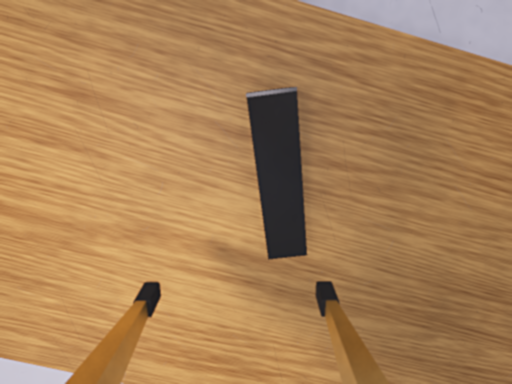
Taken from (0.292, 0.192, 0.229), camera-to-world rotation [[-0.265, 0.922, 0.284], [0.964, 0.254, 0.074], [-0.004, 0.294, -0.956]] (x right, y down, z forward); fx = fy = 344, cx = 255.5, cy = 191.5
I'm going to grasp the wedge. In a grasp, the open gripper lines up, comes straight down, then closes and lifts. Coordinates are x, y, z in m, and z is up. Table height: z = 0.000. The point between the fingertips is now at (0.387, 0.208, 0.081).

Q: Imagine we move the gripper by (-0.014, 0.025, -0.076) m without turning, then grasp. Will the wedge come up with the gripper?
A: Yes.
